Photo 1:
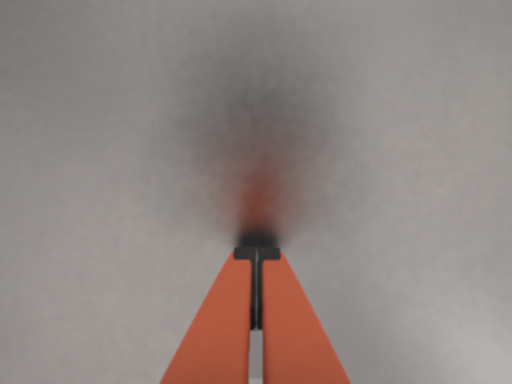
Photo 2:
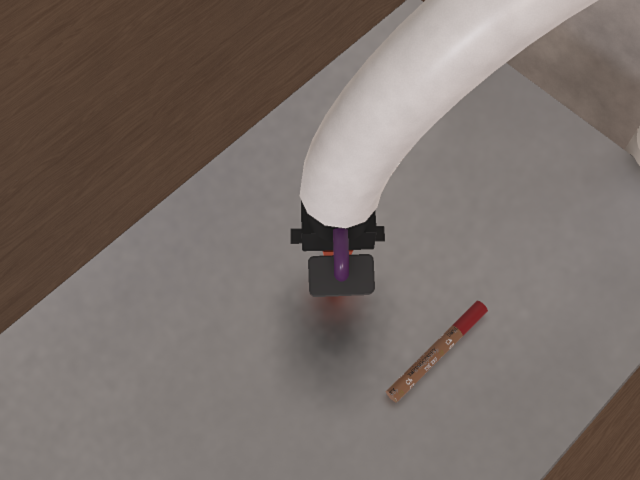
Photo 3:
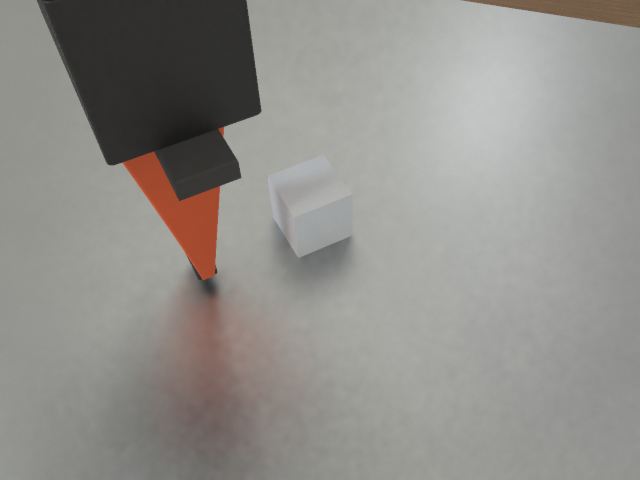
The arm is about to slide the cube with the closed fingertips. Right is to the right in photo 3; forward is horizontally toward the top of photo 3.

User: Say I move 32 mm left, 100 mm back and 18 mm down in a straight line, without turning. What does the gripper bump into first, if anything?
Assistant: The table
